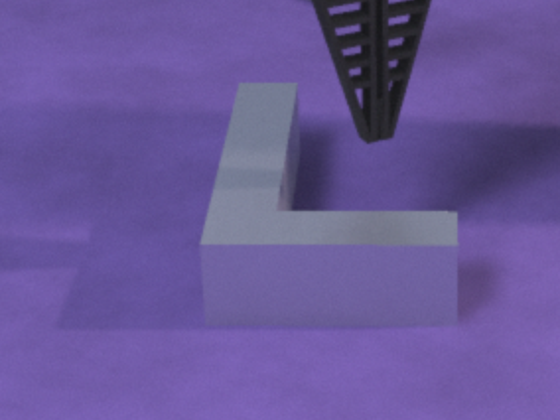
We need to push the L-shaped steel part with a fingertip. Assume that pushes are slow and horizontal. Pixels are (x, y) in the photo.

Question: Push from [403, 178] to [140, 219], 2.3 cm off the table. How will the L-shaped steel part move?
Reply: It slides, and turns counterclockwise by about 30° (seen from above).
